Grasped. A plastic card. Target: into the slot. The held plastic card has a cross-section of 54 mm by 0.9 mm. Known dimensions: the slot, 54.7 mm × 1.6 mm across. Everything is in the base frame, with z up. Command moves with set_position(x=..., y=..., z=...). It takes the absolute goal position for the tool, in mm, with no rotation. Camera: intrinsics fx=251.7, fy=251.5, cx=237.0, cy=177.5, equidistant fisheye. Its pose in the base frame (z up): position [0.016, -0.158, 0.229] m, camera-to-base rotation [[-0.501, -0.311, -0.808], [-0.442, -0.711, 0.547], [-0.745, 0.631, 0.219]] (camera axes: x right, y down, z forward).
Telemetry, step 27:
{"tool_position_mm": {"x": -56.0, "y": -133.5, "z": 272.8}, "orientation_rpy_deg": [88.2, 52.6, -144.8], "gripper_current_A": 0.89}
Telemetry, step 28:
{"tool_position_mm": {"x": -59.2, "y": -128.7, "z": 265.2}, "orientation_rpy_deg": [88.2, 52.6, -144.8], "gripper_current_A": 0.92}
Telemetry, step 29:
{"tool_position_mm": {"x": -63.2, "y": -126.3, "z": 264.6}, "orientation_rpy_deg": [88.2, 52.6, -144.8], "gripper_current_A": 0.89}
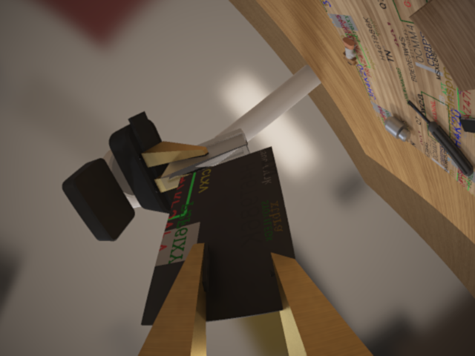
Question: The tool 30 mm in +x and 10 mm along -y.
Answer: set_position(x=-33.2, y=-136.3, z=264.6)
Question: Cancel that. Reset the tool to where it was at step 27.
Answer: set_position(x=-56.0, y=-133.5, z=272.8)
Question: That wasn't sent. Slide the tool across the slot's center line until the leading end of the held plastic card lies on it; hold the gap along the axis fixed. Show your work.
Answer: Now at {"x": -63.2, "y": -126.3, "z": 264.6}
Move by {"x": 0.0, "y": -0.6, "z": 17.4}
x: -63.2 + 0.0 = -63.2
y: -126.3 - 0.6 = -126.9
z: 264.6 + 17.4 = 282.0
Answer: set_position(x=-63.2, y=-126.9, z=282.0)
